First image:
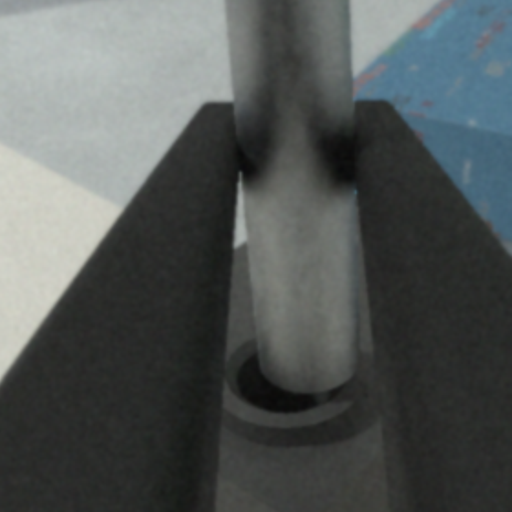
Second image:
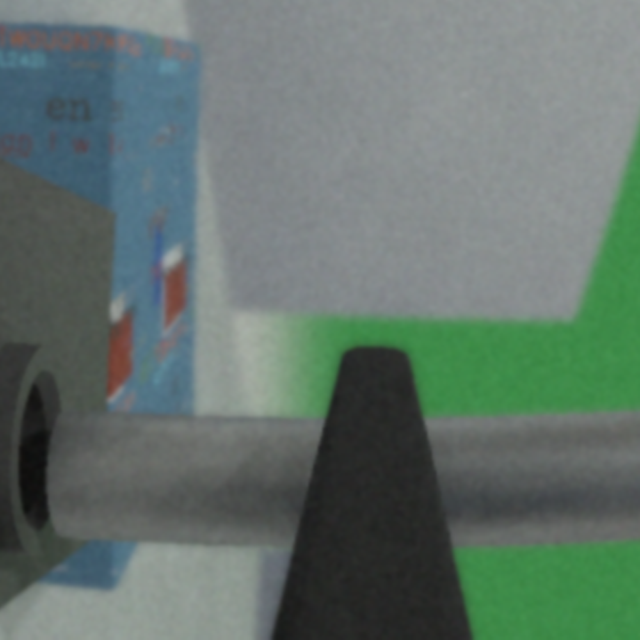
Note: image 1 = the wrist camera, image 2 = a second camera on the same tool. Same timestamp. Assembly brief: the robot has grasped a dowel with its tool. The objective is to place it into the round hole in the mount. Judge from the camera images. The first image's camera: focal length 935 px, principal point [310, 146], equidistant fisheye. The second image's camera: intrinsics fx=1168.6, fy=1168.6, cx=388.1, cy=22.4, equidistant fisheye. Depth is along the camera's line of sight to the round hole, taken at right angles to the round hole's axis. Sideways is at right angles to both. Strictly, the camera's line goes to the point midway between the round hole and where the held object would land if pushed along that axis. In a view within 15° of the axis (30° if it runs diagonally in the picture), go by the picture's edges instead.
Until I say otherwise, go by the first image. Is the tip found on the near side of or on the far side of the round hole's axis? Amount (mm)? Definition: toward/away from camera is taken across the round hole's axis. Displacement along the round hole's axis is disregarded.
0 mm
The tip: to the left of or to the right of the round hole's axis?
Right
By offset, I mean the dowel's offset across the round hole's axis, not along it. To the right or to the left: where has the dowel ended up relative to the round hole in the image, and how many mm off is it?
To the right, 3 mm
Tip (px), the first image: [309, 358]
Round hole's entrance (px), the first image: [286, 370]
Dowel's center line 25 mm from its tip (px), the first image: [299, 207]
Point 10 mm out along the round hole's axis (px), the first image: [285, 315]
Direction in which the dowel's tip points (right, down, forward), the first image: [0.05, 0.88, 0.48]
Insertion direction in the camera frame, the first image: [0.01, 0.88, 0.48]
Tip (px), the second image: [65, 473]
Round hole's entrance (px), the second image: [41, 450]
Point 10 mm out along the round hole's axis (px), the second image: [134, 458]
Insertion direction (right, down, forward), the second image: [-1.00, -0.03, -0.01]
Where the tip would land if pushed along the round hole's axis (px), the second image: [46, 471]
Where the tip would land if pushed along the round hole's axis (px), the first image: [309, 369]
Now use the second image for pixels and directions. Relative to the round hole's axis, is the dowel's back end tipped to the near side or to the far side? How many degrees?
2° to the near side
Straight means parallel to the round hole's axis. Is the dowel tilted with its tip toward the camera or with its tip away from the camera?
It's tilted 2° with its tip away from the camera.
